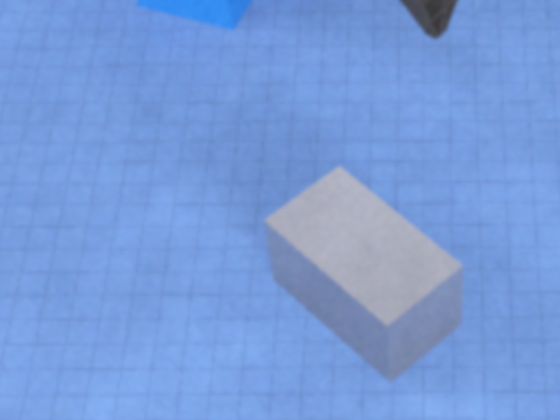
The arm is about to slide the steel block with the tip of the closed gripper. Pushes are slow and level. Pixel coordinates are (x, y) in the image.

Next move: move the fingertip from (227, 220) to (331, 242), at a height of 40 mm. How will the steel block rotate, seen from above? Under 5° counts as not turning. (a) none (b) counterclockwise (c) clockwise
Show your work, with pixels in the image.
In the image, it goes mostly right.
The center of mass is at (364, 273). Projected to the push's height, it's at (362, 251).
The push's line passes through the center of mass.
Pushing right, through the center of mass, slides it with almost no turn.
Answer: a
